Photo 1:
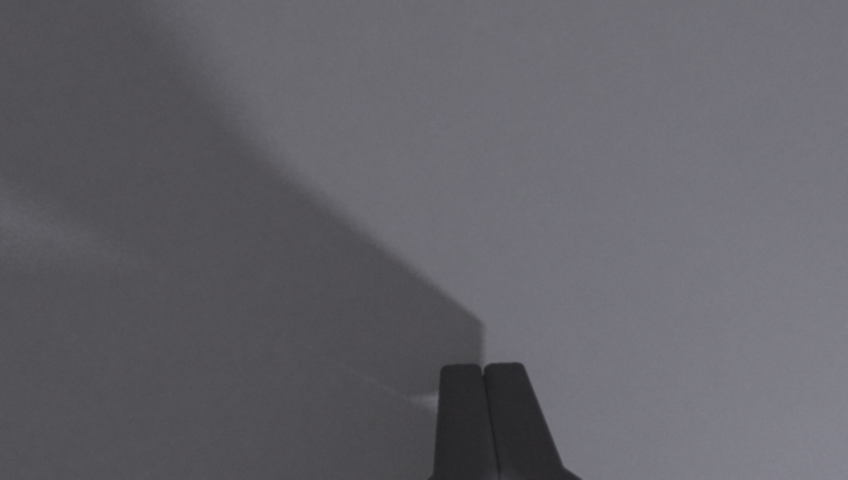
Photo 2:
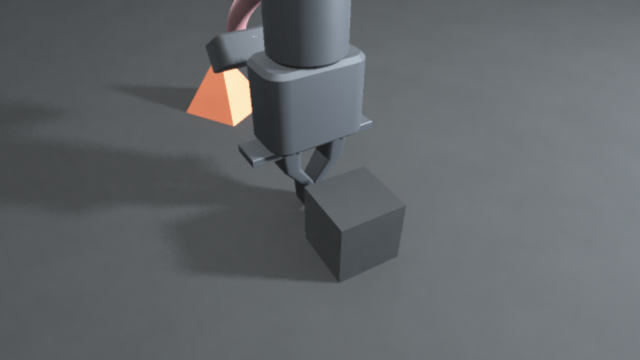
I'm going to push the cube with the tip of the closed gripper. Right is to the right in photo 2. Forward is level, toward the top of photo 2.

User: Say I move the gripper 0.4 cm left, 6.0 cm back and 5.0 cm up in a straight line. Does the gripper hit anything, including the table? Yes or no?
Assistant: Yes
